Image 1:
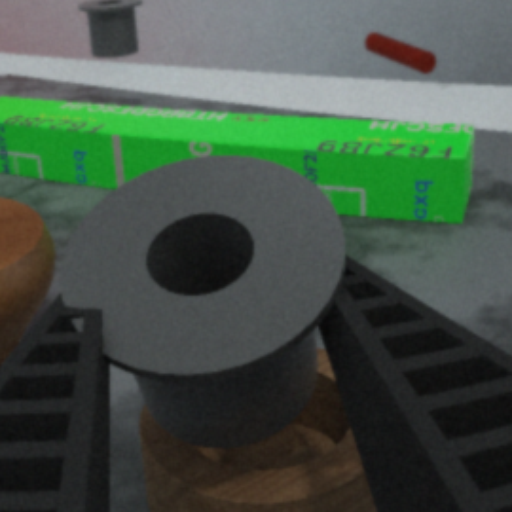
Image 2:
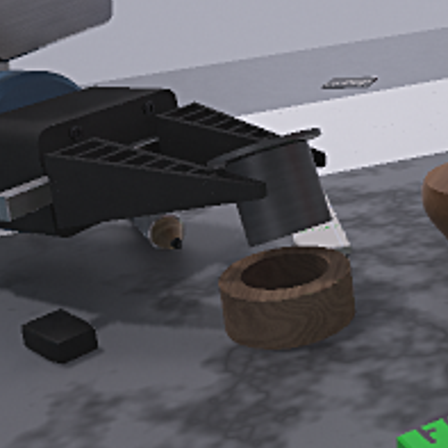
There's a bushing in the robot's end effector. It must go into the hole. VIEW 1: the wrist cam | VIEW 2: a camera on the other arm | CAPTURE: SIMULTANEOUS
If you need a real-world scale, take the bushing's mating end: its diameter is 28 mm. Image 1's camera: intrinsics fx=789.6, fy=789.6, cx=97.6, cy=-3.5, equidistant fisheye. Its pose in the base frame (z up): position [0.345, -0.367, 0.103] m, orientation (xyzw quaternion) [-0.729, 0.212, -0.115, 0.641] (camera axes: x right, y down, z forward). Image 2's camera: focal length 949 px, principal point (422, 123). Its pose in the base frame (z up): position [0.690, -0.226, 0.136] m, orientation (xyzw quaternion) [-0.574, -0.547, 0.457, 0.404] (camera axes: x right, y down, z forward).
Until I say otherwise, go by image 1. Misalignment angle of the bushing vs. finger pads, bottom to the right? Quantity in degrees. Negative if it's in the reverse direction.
8

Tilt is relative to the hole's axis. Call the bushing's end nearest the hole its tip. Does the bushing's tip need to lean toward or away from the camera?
It needs to lean toward the camera.

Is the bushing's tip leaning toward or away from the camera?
It's leaning away from the camera.

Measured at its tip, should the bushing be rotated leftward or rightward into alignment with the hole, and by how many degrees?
Leftward, 5°

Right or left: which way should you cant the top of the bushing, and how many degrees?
Right, 5 degrees

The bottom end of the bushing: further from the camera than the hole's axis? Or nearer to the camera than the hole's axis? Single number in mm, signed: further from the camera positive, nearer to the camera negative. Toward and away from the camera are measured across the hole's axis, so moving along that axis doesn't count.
-1

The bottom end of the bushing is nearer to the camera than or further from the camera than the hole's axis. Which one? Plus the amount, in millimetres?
1 mm nearer

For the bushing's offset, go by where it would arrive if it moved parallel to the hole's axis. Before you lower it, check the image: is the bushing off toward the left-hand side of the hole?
Yes
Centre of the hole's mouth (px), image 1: (267, 412)
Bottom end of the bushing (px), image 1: (229, 371)
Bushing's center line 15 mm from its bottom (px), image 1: (215, 317)
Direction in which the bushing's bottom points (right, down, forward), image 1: [0.24, 0.85, 0.48]
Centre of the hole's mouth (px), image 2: (284, 270)
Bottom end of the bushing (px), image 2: (291, 233)
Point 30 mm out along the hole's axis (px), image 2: (273, 181)
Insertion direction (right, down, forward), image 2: [0.08, 0.96, 0.26]
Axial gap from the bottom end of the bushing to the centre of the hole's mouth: 10 mm
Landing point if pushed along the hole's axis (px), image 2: (294, 263)
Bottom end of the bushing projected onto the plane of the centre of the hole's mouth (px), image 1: (230, 419)
